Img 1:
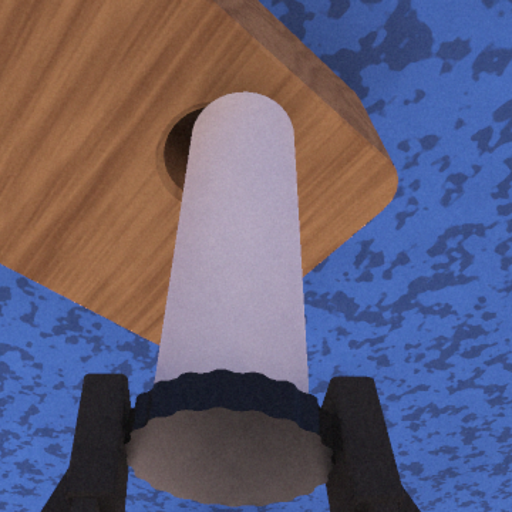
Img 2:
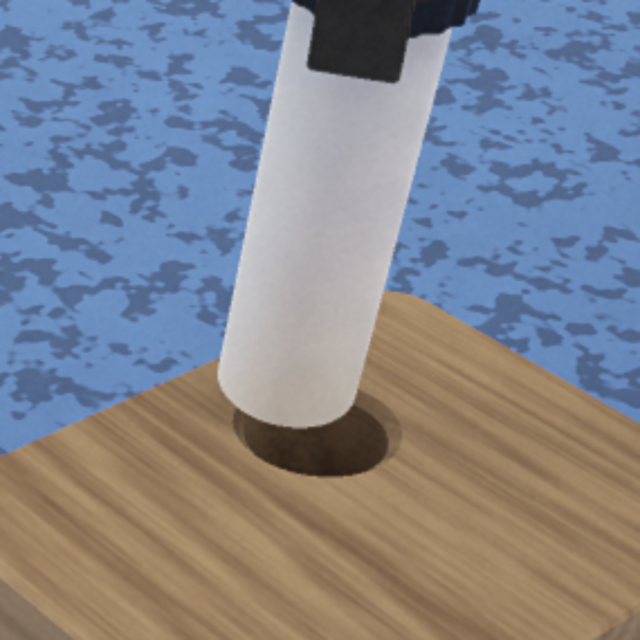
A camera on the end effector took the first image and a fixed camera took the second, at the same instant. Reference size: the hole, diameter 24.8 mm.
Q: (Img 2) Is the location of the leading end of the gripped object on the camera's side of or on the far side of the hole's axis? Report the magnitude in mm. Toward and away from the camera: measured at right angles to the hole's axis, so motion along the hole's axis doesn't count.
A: 6.9 mm to the far side

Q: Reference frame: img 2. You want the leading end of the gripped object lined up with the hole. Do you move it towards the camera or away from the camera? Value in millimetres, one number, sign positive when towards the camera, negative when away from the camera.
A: +6.9

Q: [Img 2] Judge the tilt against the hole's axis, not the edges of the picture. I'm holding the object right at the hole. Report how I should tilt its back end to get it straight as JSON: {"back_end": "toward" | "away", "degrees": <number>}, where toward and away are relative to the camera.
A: {"back_end": "away", "degrees": 6}

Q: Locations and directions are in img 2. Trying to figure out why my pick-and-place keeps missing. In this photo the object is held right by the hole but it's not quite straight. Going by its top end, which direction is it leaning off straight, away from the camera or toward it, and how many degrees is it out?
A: Toward the camera, 6°
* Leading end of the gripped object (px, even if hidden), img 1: (242, 139)
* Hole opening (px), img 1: (213, 159)
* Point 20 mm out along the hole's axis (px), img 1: (216, 203)
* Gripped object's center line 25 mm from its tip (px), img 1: (239, 205)
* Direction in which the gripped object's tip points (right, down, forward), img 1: [0.09, -0.78, 0.61]
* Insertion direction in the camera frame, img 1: [0.00, -0.73, 0.68]
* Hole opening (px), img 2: (317, 426)
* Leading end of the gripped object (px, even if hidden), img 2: (285, 385)
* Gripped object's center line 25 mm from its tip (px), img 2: (312, 271)
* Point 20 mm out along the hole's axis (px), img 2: (330, 328)
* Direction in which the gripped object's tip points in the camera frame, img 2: [-0.05, 0.72, 0.69]
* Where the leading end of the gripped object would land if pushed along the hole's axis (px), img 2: (283, 399)
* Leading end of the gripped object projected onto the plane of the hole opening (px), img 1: (241, 133)

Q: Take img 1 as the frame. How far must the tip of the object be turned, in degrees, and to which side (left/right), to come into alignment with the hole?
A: 6 degrees, left

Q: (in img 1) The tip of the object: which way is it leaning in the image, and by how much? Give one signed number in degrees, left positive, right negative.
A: -6°
